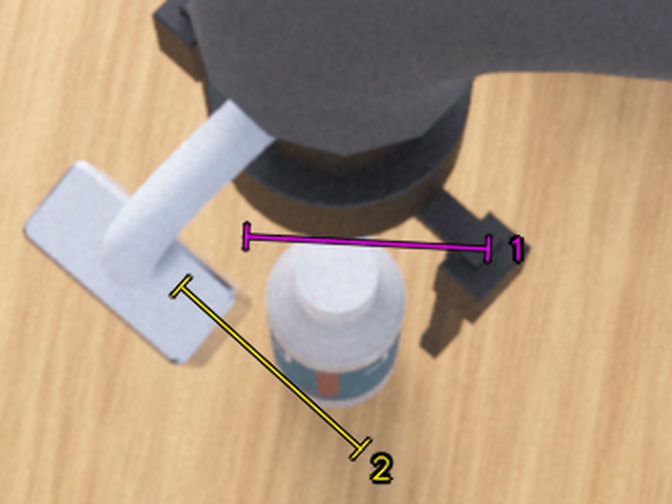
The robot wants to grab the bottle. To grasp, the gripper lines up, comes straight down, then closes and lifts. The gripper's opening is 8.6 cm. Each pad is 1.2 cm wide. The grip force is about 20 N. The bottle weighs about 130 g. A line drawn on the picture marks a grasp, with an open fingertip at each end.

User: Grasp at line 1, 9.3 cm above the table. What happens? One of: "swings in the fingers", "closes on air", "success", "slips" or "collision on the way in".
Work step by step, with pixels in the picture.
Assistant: Open fingertips: [246, 236] and [488, 249]
Way in: clear.
The fingers overlap it by 2.2 cm from their tips.
They meet a corner or a slope.
That's too steep for friction to hold.
Answer: slips
